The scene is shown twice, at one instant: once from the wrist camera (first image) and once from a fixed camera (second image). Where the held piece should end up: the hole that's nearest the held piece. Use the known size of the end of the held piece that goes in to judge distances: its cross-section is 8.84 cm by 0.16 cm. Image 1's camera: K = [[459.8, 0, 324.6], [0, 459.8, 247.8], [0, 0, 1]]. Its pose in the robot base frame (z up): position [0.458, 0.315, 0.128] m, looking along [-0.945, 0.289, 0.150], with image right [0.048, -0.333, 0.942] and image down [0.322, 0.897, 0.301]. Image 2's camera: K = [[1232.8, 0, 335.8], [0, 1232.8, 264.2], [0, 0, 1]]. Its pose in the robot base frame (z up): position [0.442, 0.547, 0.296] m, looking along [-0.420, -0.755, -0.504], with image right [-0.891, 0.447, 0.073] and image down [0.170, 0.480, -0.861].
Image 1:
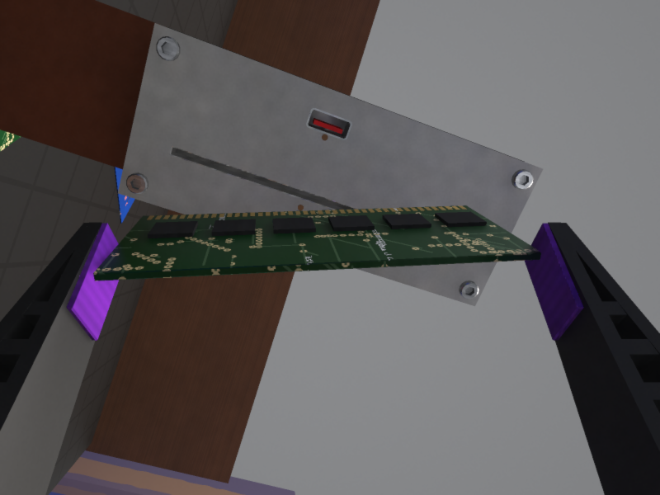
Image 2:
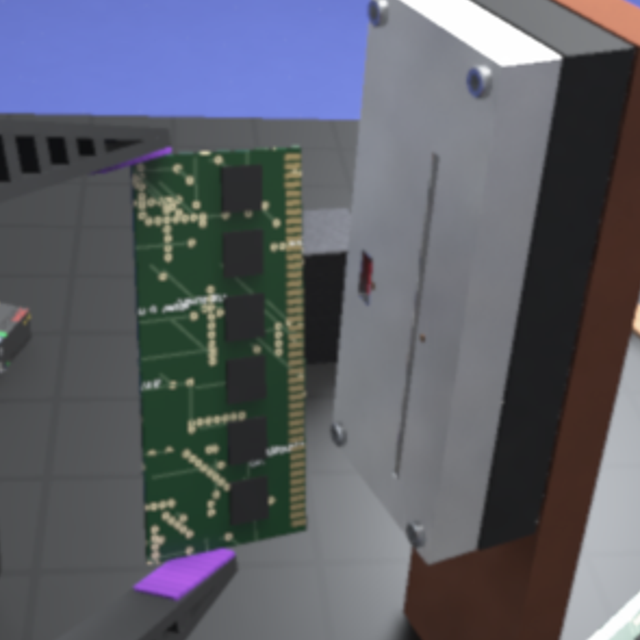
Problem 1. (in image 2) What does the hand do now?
Tilt the held piece's back end 4 degrees down in the image and 3 degrees farther from the camera, pivoting on its leading end. Turn it 19 degrees clockwise, as seen from its back end. Move the held piece 2.0 mm down in the image and 0.6 mm closer to the camera. Then push it straight in.
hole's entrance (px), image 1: [304, 195]
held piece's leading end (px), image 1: [311, 213]
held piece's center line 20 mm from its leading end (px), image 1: [320, 236]
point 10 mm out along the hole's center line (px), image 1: [304, 202]
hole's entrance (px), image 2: [414, 328]
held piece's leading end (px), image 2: [302, 343]
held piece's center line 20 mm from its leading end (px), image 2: [220, 355]
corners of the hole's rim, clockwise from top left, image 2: [432, 159], [437, 163], [398, 474], [393, 468]
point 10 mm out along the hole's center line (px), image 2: [376, 336]
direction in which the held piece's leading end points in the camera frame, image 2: [0.88, -0.10, 0.46]
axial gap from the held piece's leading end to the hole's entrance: 28.0 mm
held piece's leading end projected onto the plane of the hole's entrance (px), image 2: [411, 320]
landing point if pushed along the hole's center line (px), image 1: [309, 191]
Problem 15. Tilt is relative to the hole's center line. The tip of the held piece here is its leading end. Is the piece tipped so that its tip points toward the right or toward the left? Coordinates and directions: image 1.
Its tip points toward the left.
